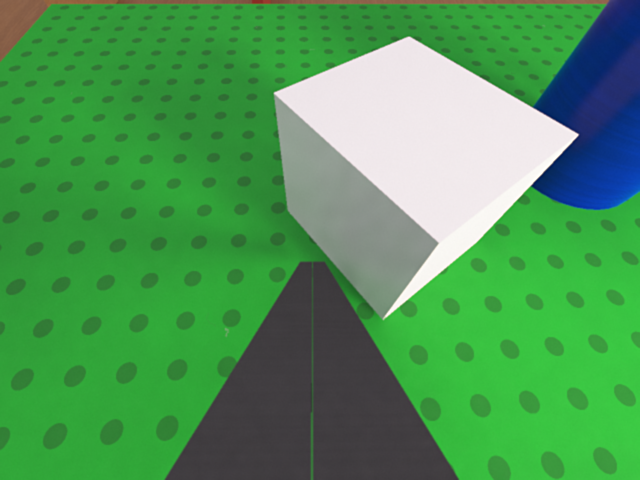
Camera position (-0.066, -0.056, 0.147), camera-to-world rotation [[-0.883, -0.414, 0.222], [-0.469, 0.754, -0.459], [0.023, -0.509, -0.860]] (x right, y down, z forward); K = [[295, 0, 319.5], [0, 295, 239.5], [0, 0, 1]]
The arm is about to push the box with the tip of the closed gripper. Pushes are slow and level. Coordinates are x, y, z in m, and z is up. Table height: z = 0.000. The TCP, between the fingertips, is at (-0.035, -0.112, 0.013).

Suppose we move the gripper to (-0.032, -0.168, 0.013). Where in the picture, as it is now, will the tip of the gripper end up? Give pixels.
(353, 188)

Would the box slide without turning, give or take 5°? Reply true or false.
false

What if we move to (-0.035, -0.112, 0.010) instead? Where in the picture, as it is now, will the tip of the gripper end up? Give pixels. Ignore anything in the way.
(312, 269)

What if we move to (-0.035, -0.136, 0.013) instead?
(333, 230)

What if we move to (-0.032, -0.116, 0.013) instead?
(310, 257)

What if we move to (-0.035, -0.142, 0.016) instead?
(339, 220)
